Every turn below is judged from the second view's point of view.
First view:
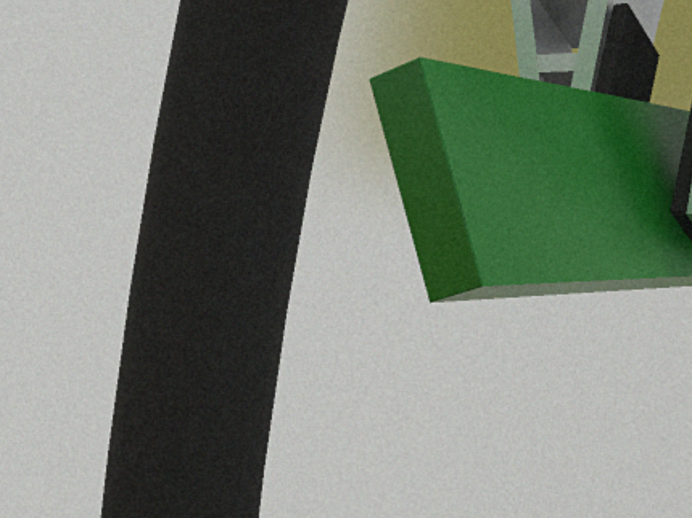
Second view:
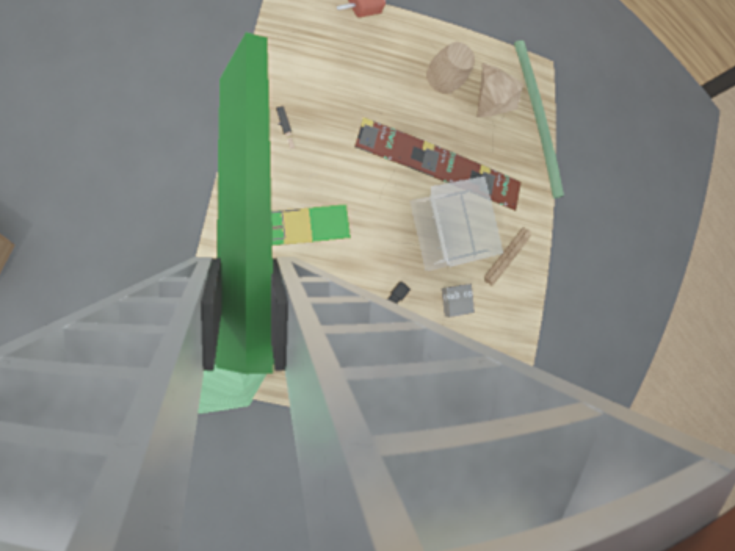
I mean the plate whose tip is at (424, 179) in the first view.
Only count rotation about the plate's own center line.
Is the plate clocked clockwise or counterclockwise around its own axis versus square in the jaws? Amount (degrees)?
18.7 deg clockwise
